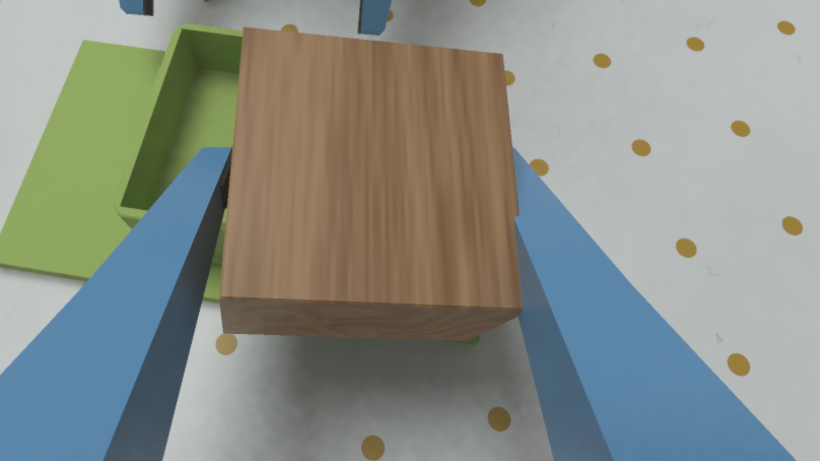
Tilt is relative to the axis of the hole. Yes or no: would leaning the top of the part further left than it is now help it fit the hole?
yes
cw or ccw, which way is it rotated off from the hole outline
ccw
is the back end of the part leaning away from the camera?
no
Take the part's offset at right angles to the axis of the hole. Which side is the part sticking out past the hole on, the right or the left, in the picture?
right
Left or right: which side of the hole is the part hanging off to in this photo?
right
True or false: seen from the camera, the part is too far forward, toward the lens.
True
